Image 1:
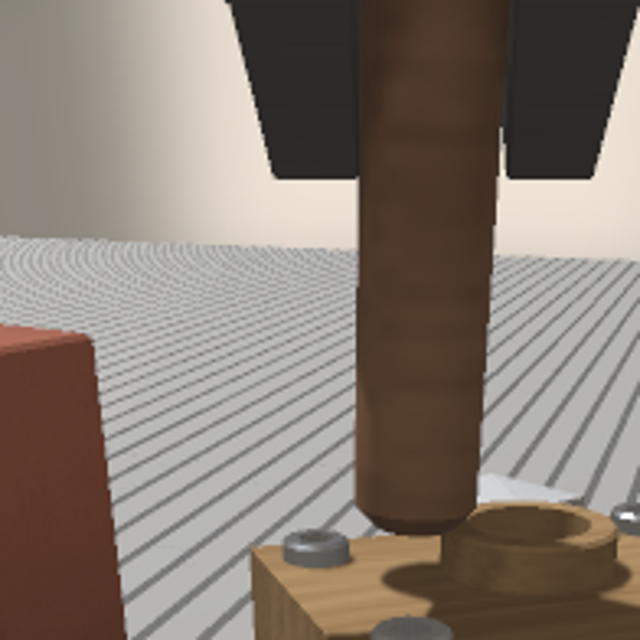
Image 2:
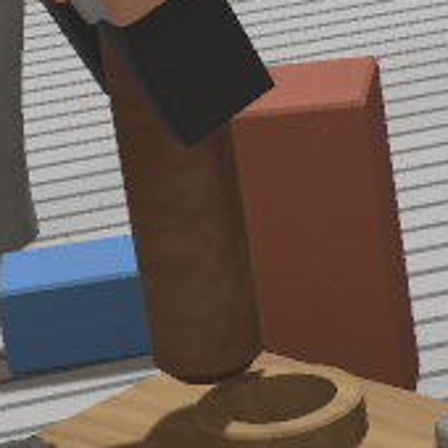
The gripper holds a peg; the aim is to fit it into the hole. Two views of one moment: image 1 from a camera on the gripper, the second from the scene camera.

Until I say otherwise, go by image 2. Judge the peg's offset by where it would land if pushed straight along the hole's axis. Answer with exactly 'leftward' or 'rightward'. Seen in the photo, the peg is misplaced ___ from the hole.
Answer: leftward

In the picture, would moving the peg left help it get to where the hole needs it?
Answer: No

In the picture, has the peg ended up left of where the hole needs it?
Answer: Yes

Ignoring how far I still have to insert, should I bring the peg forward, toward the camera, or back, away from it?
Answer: I should bring it forward.
